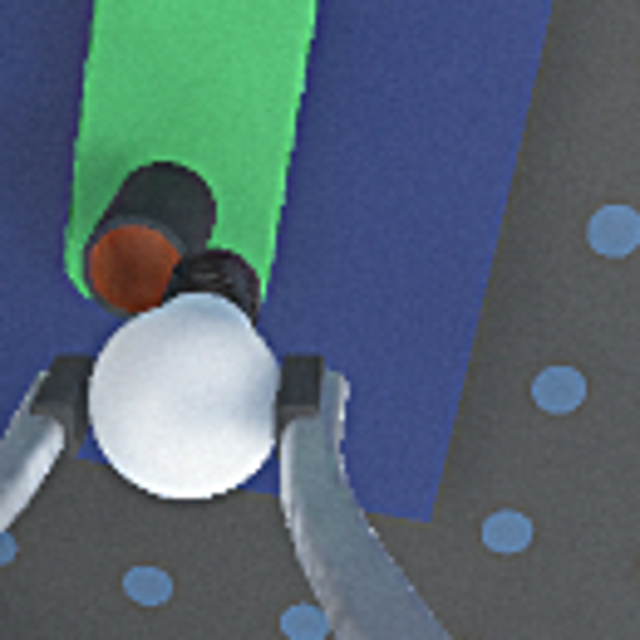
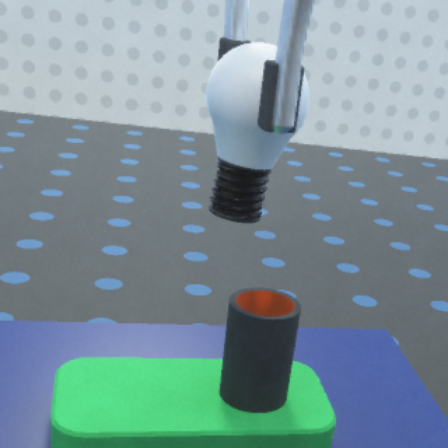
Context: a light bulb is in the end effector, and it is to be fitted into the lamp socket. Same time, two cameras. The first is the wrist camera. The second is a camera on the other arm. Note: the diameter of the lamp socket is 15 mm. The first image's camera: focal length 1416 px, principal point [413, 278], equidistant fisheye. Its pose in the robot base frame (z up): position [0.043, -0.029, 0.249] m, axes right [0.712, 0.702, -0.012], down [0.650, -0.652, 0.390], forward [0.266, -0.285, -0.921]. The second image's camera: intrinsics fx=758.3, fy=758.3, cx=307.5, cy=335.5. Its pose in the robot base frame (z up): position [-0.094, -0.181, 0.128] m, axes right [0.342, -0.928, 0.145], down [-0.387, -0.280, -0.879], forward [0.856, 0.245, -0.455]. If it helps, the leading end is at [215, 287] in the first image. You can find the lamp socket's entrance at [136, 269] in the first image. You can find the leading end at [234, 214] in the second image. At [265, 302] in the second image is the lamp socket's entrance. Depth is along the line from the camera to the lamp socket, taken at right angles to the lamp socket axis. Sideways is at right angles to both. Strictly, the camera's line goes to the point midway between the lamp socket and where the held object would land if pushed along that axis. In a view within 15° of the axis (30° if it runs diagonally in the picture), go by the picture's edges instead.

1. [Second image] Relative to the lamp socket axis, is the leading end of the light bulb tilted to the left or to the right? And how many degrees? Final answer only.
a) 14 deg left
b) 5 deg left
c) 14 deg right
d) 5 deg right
b
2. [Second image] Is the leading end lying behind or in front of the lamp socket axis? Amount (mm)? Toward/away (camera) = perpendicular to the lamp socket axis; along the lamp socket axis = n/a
12.4 mm behind
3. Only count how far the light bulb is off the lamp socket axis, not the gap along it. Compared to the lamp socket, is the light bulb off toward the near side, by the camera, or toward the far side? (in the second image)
Toward the far side, 12.4 mm.
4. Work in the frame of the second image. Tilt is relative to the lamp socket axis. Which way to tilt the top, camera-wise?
Toward the camera.
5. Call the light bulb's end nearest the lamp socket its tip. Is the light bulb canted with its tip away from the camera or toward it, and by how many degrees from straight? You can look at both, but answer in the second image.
Tip toward the camera, 3°
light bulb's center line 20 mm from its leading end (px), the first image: [196, 361]
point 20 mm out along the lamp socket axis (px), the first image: [110, 322]
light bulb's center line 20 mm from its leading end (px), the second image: [250, 136]
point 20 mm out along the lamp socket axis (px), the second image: [275, 228]
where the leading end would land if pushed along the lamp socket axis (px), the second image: [227, 278]
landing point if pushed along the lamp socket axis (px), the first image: [231, 241]
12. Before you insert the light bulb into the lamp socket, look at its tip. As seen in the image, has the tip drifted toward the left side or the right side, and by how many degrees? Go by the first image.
The left side, 3 degrees
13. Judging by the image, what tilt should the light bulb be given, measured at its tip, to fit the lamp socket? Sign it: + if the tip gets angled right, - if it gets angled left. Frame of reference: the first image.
3°
